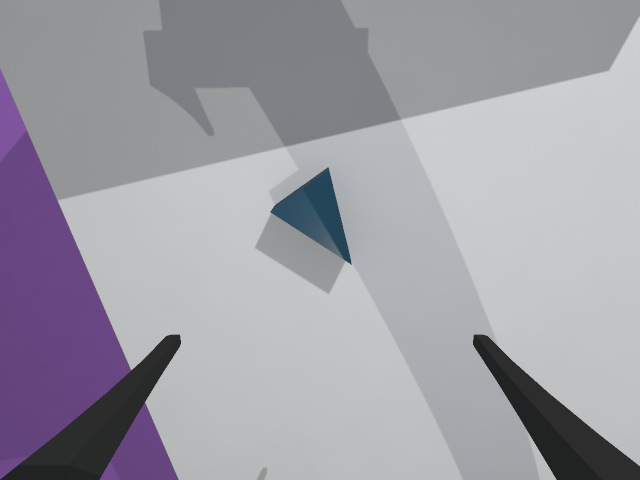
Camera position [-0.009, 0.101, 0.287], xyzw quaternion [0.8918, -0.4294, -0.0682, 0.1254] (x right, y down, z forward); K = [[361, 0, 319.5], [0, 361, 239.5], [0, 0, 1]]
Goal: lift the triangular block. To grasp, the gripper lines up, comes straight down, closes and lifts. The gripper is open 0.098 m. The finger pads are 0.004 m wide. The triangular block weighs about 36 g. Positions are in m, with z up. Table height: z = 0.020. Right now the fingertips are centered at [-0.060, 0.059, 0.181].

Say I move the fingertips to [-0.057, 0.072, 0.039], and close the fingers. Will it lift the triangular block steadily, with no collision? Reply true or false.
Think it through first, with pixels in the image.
Open fingertips: [245, 217] and [383, 216]
Their height above the table: 0.019 m
Way in: clear.
The fingers overlap it by 0.007 m from their tips.
Width at the pads: 0.033 m
Once gripped, the pads press on it about 20° from head-on.
Weight: about 36 g
Center of mass: [317, 213], 0.006 m horizontally from the middle of where it's gripped
The pads can hold that.
Answer: true

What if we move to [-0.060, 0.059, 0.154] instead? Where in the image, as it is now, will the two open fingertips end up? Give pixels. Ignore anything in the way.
[206, 302] and [447, 302]

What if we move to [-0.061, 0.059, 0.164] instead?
[195, 317] and [453, 317]

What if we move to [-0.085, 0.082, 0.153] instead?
[128, 313] and [364, 313]

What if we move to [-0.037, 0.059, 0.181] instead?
[219, 290] and [525, 290]

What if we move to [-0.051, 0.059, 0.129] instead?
[233, 265] and [442, 264]

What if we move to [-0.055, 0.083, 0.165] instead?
[148, 269] and [418, 269]

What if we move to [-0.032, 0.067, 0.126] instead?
[242, 223] and [456, 222]
